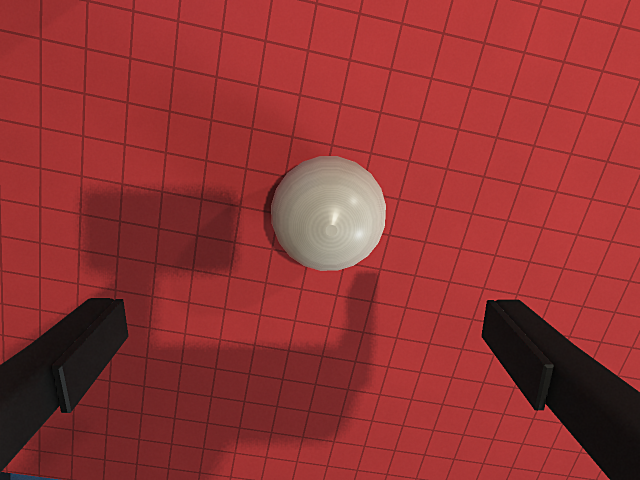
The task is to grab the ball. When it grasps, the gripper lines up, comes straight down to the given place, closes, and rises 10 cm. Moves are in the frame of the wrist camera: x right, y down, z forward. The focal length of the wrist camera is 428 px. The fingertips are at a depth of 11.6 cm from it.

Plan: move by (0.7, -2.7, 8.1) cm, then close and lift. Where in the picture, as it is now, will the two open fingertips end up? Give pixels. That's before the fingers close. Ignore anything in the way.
(222, 226) and (432, 228)

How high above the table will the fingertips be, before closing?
4.8 cm

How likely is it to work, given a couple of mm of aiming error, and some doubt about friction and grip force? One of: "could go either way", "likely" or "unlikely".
unlikely

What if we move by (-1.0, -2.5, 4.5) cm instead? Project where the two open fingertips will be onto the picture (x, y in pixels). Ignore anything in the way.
(153, 228) and (410, 230)

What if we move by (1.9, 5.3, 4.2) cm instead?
(229, 442) and (491, 441)

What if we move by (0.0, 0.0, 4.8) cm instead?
(183, 294) and (436, 295)

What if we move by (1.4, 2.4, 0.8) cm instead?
(189, 395) and (522, 394)
